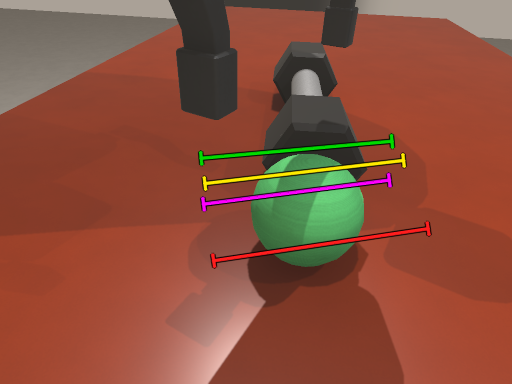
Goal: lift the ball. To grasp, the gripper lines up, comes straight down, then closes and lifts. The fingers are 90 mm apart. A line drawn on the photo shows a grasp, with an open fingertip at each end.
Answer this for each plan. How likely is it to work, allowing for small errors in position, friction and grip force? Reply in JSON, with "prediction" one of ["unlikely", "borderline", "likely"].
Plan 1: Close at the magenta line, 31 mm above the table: {"prediction": "likely"}
